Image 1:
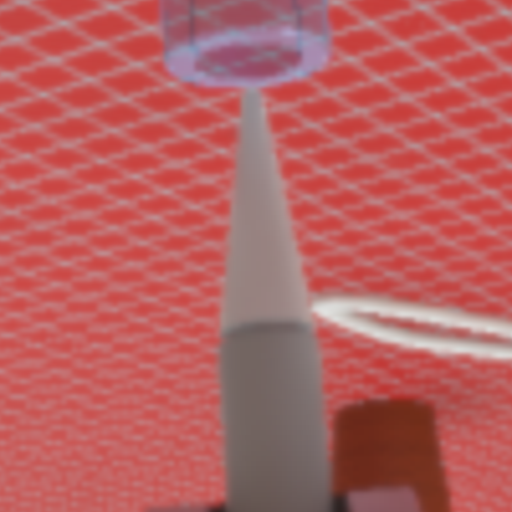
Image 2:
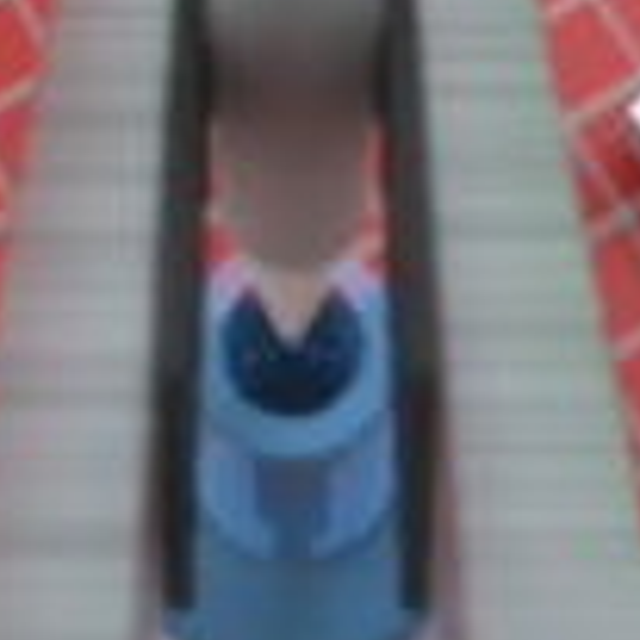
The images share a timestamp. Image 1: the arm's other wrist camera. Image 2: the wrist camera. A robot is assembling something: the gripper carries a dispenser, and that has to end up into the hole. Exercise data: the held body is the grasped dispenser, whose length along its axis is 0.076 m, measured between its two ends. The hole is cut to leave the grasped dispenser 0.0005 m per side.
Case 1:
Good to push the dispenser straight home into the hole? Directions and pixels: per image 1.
Yes. It's lined up and straight, so push it straight in.
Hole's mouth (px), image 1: (248, 61)
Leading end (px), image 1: (251, 93)
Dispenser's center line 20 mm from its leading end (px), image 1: (267, 331)
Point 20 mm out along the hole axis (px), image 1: (265, 298)
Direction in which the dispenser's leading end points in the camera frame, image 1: [-0.07, -0.97, 0.22]
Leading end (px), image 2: (291, 326)
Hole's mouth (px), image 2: (292, 344)
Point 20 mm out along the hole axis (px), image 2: (292, 221)
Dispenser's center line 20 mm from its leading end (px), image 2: (292, 203)
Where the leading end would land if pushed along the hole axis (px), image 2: (291, 341)
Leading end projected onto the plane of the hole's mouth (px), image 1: (249, 62)
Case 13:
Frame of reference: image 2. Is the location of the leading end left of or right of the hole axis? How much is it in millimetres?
0.1 mm left
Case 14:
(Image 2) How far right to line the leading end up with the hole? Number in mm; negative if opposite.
0.1
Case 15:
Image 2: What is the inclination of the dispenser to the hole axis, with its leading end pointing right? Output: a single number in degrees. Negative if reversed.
0
